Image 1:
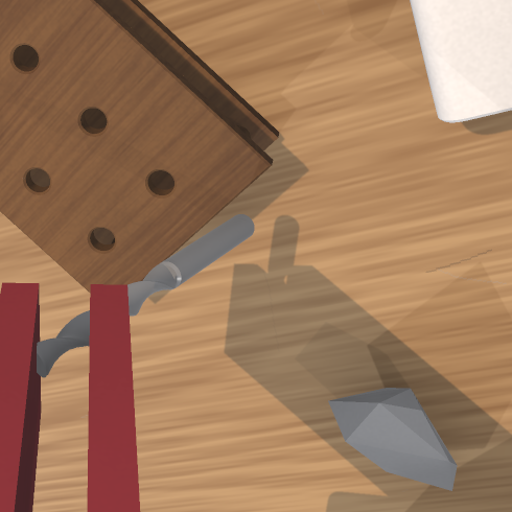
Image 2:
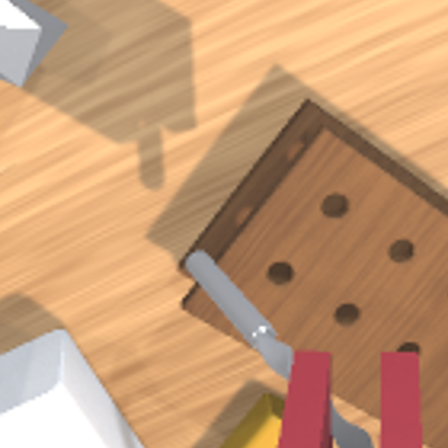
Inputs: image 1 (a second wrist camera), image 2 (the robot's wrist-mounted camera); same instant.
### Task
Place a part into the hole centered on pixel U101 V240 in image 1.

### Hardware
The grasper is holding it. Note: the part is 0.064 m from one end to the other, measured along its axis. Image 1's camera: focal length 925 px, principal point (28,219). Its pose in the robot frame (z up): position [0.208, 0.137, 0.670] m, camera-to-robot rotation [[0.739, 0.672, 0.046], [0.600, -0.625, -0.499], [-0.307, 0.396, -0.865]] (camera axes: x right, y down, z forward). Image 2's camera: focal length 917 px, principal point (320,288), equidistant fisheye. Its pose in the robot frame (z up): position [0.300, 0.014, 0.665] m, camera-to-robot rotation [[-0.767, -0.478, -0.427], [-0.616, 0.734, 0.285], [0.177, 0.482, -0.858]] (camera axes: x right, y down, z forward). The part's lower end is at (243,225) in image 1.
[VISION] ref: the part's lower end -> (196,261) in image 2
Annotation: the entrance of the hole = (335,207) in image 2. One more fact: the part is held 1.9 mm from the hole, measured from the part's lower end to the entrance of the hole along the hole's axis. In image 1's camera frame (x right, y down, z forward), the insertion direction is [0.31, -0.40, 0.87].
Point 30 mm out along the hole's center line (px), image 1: (60,313)
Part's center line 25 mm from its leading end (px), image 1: (178,268)
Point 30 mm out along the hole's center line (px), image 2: (370,281)
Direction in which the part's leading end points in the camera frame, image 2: [-0.49, -0.47, 0.73]
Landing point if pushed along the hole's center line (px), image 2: (195,256)
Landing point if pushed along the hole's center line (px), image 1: (244,221)

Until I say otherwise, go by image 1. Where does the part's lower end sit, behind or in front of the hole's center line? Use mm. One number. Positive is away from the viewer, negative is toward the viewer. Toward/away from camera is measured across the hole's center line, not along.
-15

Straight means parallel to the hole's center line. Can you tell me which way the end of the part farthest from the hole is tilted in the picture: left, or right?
Left

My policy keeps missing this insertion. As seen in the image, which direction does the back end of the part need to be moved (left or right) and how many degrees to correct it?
Right, 19 degrees

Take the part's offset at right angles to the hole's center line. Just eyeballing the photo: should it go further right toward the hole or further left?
It should go further left.

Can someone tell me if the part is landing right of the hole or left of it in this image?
It's landing right of it.

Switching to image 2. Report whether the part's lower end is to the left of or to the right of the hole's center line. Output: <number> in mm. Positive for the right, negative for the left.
-28

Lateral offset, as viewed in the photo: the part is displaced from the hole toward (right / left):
Left
